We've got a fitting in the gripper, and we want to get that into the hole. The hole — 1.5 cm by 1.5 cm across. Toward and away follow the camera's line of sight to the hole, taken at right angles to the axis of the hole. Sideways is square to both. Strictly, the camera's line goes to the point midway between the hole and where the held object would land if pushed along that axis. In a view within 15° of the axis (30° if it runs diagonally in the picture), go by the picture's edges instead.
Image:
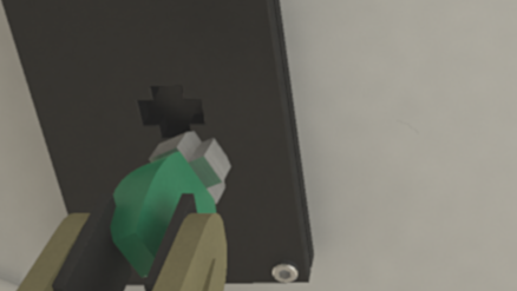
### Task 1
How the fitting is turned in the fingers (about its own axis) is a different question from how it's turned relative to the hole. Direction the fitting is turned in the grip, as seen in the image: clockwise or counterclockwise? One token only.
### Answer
counterclockwise
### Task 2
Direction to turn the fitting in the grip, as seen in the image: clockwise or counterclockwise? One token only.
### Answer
clockwise
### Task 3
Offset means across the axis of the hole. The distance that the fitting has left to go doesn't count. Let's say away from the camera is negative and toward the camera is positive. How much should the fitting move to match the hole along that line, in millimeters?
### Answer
-14.5 mm
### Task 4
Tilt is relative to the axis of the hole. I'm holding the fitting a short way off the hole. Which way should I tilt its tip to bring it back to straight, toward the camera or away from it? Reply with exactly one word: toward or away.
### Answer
toward
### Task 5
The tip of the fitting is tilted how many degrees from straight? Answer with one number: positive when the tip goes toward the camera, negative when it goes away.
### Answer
-2°
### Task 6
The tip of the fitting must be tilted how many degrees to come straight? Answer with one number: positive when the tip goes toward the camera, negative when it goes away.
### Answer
+2°
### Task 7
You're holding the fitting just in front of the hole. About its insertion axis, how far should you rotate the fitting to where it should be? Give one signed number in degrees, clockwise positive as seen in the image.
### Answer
+25°
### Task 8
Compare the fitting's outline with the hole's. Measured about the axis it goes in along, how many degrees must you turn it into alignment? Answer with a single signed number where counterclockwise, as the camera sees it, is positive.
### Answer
-25 degrees
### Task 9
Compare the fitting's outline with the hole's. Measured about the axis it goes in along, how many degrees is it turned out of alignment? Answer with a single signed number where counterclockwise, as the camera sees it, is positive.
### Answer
+25 degrees
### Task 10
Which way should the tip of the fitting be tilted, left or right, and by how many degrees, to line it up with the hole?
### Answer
Left, 6 degrees
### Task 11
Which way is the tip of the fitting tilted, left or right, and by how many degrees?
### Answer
Right, 6 degrees
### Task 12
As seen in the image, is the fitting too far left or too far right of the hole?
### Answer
Too far right
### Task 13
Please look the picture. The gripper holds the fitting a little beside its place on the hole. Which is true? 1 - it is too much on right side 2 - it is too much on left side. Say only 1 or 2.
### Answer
1
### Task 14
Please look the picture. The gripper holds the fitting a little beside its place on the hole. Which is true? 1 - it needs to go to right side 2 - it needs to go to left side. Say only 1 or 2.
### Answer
2
